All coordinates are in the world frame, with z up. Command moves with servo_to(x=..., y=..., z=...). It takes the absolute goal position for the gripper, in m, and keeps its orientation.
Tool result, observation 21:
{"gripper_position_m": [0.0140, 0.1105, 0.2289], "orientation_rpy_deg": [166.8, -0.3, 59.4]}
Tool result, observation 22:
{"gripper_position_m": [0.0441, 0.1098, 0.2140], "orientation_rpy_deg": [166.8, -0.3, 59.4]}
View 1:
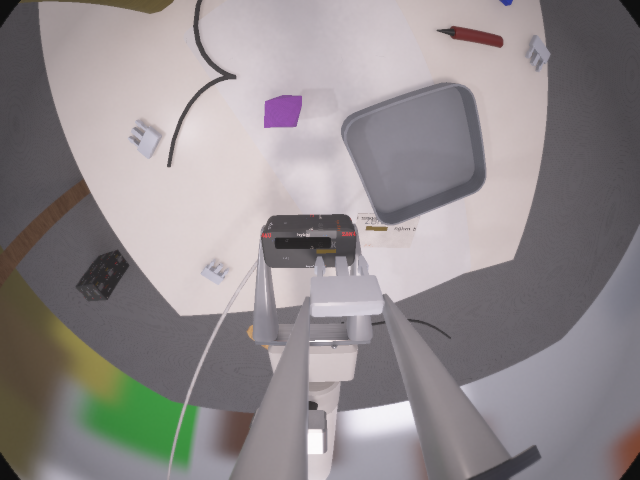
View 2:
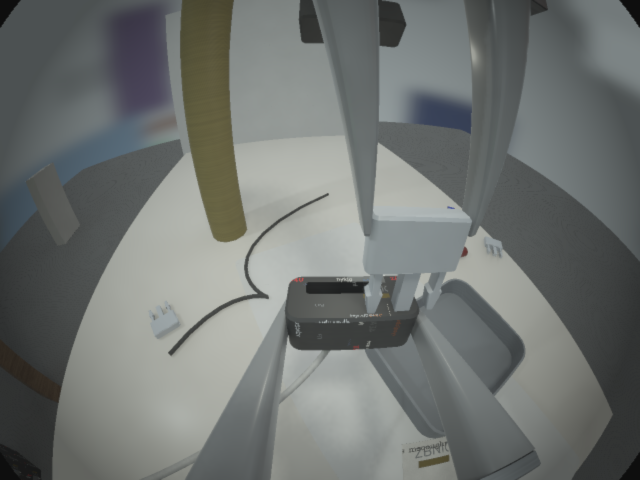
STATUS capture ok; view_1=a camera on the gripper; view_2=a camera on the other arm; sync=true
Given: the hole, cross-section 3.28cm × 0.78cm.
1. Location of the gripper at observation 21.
[0.0140, 0.1105, 0.2289]
